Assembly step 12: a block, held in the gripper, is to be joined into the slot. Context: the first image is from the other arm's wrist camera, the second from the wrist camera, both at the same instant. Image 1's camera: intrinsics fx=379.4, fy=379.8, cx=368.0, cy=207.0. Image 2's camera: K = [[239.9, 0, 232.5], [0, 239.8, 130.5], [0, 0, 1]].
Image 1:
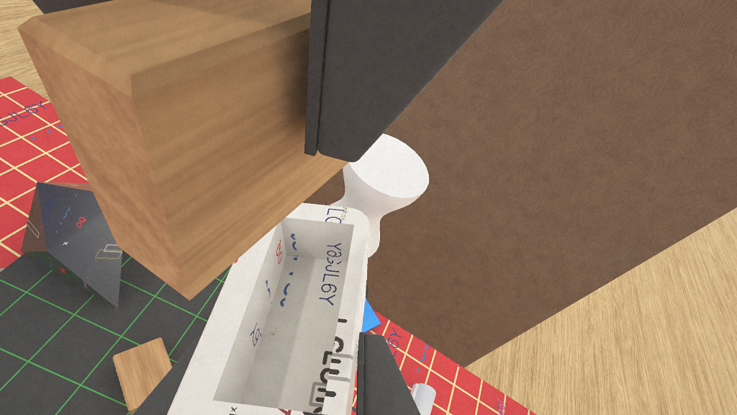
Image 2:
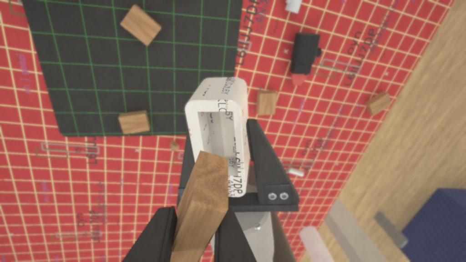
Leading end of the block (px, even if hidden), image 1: [259, 196]
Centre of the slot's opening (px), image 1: [296, 296]
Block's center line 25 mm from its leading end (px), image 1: [256, 43]
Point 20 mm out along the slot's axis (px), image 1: [286, 235]
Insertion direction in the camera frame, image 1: [-0.04, 0.70, 0.71]
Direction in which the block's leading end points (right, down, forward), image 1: [-0.19, 0.67, 0.71]
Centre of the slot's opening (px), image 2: [219, 146]
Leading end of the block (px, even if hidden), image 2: [201, 183]
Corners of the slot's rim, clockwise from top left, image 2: [197, 111], [233, 111], [238, 176], [207, 174]
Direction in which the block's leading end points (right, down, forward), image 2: [-0.02, -0.53, 0.85]
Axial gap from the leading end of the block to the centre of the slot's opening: 29.8 mm
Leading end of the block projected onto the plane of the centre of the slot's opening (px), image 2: [214, 146]
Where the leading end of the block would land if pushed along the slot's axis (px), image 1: [281, 296]

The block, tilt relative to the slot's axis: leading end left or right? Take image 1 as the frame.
Left

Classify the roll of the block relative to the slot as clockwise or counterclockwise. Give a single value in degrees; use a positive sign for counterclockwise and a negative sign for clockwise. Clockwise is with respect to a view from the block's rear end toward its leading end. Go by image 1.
-25

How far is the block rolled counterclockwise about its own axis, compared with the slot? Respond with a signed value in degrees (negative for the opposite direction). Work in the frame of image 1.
-25

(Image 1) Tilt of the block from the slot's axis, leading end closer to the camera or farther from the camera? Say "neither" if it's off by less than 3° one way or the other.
Farther

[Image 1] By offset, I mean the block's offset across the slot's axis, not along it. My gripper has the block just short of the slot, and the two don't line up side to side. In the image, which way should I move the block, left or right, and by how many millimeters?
Right, 3.1 mm

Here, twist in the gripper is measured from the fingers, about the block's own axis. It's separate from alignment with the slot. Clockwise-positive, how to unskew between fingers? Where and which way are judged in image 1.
-21°

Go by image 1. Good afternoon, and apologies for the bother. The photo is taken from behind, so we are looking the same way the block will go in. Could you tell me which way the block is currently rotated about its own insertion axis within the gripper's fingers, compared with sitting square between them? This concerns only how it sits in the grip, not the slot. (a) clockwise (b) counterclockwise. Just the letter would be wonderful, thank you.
a

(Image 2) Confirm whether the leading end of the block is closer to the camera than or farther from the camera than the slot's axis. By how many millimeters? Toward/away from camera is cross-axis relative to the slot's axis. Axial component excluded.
Farther, 1.7 mm
